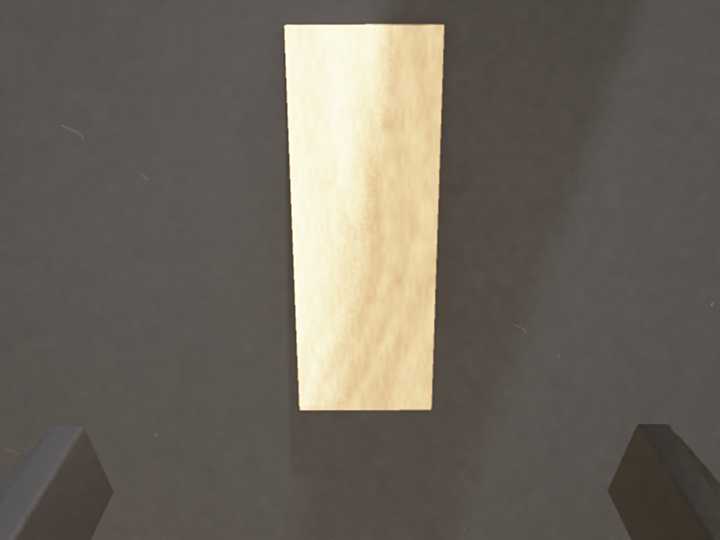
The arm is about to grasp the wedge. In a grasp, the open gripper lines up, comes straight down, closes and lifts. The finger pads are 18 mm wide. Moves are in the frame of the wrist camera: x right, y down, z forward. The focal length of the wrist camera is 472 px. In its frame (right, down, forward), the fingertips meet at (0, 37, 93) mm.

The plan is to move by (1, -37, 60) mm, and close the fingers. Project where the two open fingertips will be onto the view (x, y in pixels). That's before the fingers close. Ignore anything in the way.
(206, 269) and (521, 268)

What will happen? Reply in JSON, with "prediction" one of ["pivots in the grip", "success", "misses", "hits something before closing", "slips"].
{"prediction": "success"}

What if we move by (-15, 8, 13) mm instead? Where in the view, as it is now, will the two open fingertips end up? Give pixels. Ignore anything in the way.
(64, 474) and (519, 473)

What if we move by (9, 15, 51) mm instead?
(222, 442) and (556, 441)
